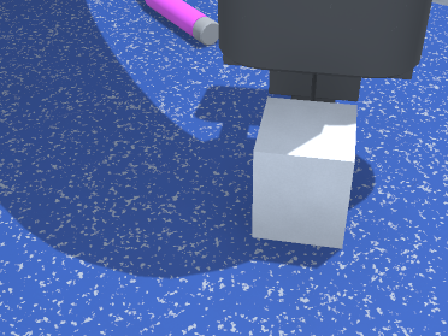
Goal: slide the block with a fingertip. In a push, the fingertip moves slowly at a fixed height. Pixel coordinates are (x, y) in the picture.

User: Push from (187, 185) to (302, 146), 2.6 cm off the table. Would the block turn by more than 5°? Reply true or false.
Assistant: true
